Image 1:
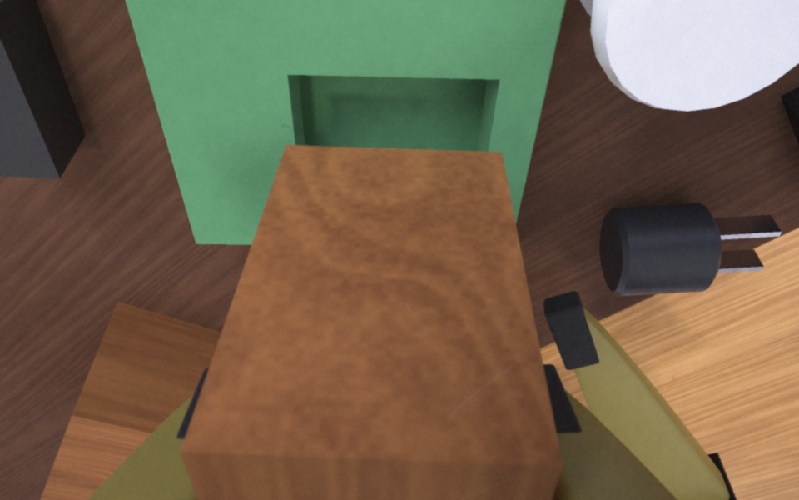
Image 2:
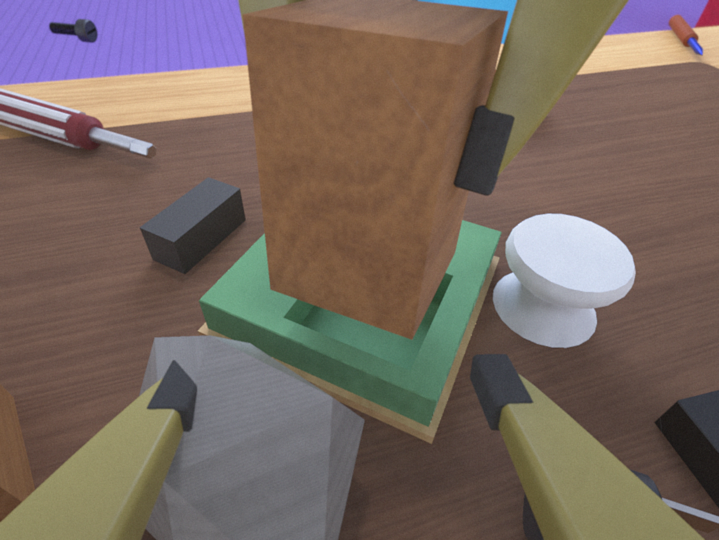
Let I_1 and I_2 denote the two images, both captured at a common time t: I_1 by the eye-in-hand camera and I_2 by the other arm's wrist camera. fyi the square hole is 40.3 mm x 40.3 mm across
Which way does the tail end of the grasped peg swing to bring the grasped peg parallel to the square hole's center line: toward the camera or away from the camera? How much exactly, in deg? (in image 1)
Away, 6°

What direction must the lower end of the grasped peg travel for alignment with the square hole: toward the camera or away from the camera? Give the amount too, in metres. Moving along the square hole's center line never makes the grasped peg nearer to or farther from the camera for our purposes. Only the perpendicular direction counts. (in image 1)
Toward, 0.0055 m

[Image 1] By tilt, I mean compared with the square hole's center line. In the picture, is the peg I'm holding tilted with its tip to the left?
No

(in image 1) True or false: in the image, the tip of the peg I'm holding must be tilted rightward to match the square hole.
False

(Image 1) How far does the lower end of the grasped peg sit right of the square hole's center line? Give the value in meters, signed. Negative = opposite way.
0.0001
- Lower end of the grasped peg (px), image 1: (392, 234)
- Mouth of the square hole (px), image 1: (392, 162)
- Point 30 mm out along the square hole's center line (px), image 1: (392, 265)
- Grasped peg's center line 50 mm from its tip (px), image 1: (378, 455)
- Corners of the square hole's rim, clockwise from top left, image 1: (287, 74), (499, 79), (475, 231), (304, 229)
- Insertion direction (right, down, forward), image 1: [-0.01, -0.71, 0.70]
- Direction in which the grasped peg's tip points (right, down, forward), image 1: [0.03, -0.63, 0.78]
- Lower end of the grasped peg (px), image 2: (368, 270)
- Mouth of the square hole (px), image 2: (372, 295)
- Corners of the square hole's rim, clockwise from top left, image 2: (344, 238), (453, 275), (410, 370), (283, 317)
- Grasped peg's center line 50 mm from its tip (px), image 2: (382, 82)
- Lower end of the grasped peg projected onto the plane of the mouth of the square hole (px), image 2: (366, 307)
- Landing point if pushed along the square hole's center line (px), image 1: (392, 182)
